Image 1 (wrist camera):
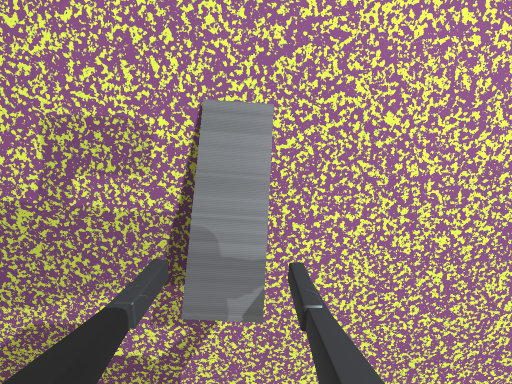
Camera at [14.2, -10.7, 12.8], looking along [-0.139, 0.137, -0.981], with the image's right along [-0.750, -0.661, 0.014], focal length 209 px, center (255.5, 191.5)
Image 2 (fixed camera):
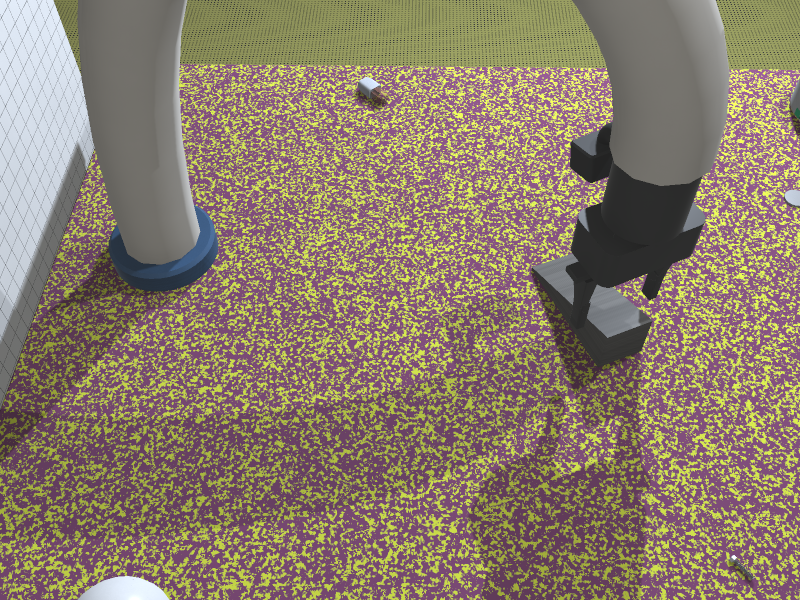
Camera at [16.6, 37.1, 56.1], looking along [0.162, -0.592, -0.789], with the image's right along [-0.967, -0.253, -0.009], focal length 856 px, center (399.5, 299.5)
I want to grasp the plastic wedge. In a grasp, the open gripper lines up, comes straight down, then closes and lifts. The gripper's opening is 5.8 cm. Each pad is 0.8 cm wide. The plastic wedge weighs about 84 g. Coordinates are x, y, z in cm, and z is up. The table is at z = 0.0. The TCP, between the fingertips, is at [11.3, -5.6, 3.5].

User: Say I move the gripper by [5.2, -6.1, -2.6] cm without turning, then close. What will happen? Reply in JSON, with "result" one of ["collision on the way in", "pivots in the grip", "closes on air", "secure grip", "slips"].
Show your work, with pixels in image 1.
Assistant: Open fingertips: [177, 105] and [286, 109]
Their height above the table: 1.0 cm
Way in: clear.
Between the pads: nothing. They close 0.4 cm short of it.
Answer: {"result": "closes on air"}

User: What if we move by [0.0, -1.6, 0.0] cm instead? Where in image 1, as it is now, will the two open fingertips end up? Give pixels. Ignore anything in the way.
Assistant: [189, 245] and [311, 248]
